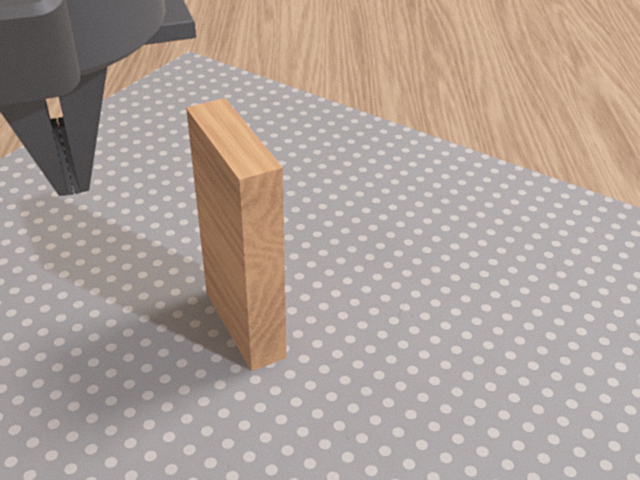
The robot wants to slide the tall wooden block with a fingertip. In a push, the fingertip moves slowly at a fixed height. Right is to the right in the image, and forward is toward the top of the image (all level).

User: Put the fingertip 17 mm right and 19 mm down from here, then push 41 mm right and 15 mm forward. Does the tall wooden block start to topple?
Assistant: Yes.
